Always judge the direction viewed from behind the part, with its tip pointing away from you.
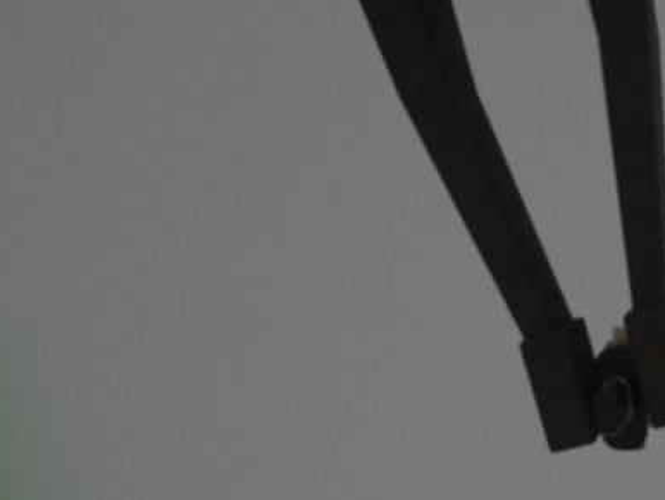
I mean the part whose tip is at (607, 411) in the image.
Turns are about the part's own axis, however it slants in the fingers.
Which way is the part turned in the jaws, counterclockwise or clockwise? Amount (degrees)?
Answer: 10° counterclockwise

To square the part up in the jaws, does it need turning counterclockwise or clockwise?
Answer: clockwise
